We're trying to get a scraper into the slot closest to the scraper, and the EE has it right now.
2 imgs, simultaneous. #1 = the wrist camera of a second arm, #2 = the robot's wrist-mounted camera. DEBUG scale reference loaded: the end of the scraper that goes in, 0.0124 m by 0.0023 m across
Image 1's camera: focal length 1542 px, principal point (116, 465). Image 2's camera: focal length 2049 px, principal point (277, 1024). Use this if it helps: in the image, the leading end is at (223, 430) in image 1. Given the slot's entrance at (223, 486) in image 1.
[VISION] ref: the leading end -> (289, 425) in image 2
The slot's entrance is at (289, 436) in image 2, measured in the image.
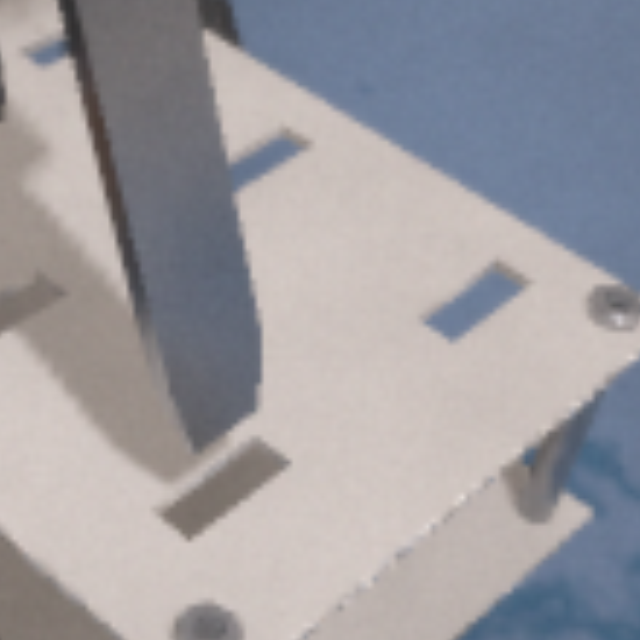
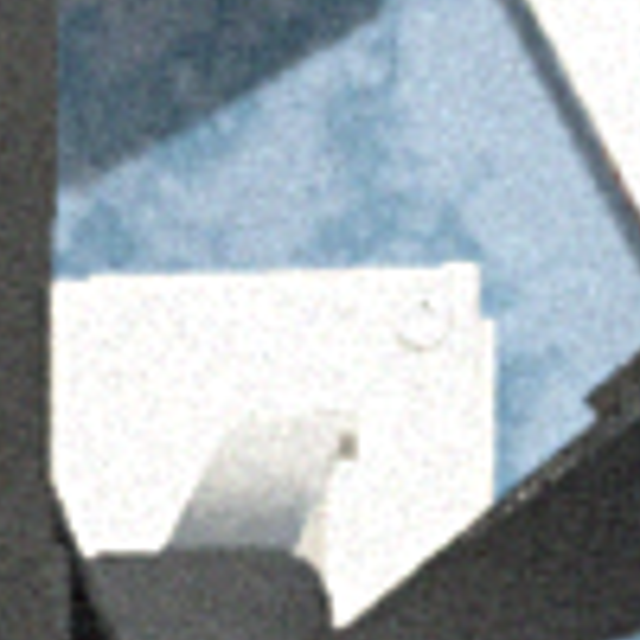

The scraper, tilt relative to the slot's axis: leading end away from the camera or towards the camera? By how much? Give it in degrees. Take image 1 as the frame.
13 degrees towards
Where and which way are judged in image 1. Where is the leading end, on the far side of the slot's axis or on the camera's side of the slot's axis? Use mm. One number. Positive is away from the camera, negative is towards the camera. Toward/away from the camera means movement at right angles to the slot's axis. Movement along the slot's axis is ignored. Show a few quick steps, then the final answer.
Leading end at (223, 430), slot at (223, 486)
Gap along the axis ≈ 9.5 mm
Pushed straight in, it lands at (213, 493)
Its miss has a component of 9.0 px towards the camera
Scale that way ≈ 7.49 px/mm
Offset = 9.0 / 7.49 = 1.2 mm
=> -1.2
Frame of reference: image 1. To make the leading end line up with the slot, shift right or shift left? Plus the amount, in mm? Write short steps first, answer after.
Leading end at (223, 430), slot at (223, 486)
Gap along the axis ≈ 9.5 mm
Pushed straight in, it lands at (213, 493)
Its miss has a component of 8.2 px left
Scale that way ≈ 9.93 px/mm
Offset = 8.2 / 9.93 = 0.8 mm
=> 0.8 mm right
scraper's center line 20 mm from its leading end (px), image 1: (182, 244)
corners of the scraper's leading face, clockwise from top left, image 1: (186, 452), (251, 405), (259, 408), (195, 455)
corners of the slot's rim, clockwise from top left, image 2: (221, 413), (358, 410), (358, 459), (221, 462)
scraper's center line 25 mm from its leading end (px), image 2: (256, 498)
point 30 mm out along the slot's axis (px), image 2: (243, 402)
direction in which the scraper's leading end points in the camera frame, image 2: [0.13, -0.53, 0.84]
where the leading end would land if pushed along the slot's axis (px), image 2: (302, 435)
